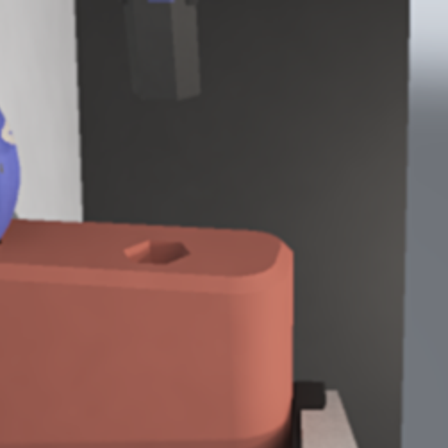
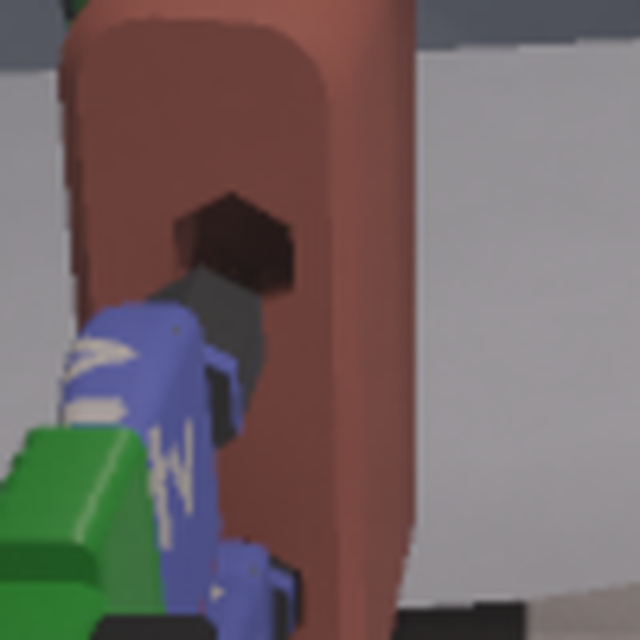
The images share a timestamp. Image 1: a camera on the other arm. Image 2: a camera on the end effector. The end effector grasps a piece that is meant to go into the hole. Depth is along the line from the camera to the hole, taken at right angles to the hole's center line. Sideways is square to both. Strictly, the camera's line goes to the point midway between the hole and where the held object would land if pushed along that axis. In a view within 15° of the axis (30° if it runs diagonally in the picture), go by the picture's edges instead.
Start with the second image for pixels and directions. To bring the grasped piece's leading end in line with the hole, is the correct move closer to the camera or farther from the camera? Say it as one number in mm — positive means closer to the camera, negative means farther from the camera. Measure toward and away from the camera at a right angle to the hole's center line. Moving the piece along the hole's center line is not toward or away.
-4
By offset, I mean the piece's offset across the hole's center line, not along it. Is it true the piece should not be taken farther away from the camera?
No
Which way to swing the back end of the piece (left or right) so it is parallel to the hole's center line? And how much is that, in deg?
0°
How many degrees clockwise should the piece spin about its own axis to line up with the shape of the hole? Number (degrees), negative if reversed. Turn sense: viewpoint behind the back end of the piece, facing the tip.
+3
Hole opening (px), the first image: (157, 252)
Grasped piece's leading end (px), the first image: (166, 94)
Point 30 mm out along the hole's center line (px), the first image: (135, 28)
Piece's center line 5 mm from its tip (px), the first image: (163, 52)
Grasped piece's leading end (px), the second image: (207, 325)
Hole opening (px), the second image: (234, 256)
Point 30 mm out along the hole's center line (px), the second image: (162, 422)
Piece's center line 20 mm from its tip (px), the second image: (153, 451)
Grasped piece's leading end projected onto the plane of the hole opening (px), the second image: (258, 208)
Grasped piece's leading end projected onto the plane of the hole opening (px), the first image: (179, 258)
